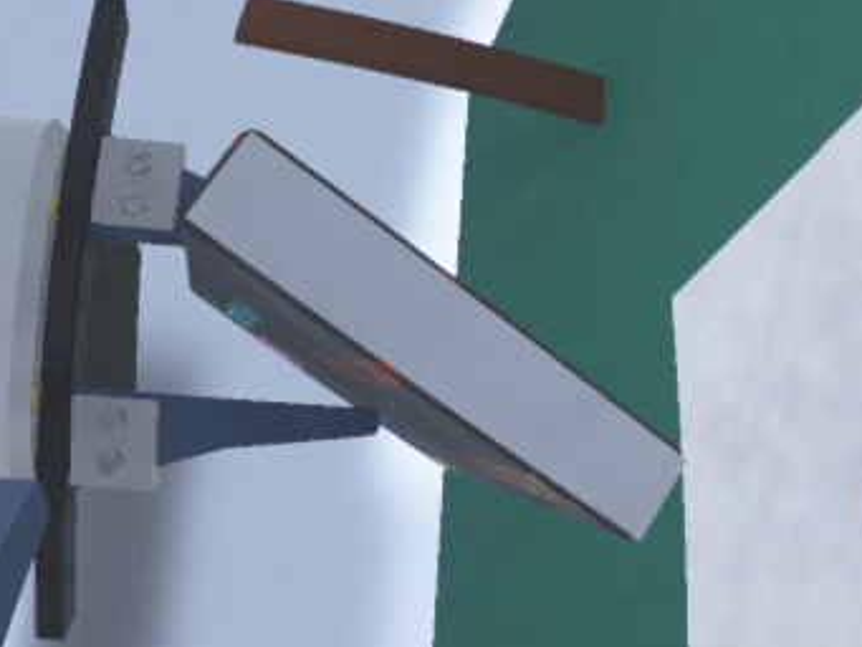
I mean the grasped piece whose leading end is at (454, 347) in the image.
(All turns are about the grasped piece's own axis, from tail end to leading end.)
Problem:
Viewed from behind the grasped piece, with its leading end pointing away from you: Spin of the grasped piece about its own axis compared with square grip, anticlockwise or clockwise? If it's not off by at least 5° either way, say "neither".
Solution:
Anticlockwise
